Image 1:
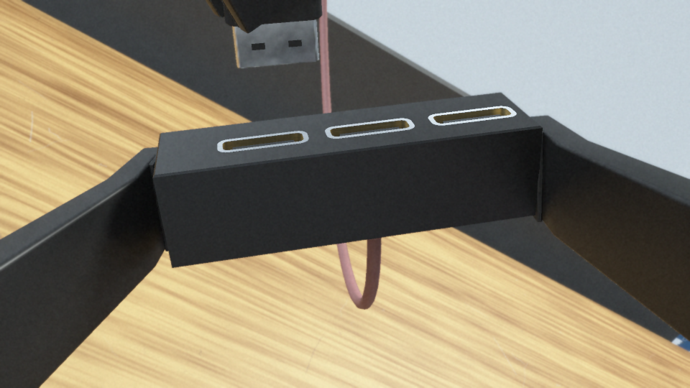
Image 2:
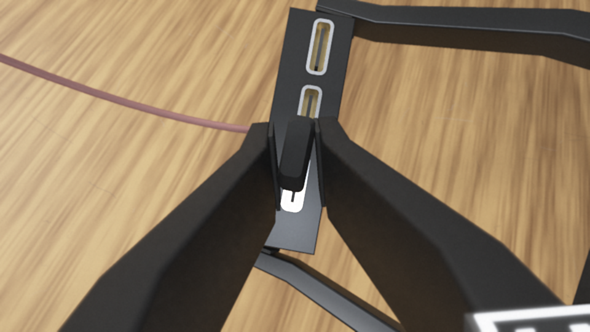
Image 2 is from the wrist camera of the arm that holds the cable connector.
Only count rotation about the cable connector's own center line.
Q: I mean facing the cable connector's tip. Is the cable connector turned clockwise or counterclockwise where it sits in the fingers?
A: Counterclockwise
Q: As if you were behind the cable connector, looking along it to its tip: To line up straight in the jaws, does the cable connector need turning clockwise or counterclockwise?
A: Counterclockwise
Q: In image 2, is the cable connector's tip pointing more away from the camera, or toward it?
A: Away
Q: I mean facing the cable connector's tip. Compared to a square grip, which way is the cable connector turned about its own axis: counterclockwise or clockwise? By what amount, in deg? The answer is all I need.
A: Counterclockwise, 16.5°
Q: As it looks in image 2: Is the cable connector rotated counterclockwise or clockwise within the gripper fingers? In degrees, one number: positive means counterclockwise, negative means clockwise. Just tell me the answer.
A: -16.5
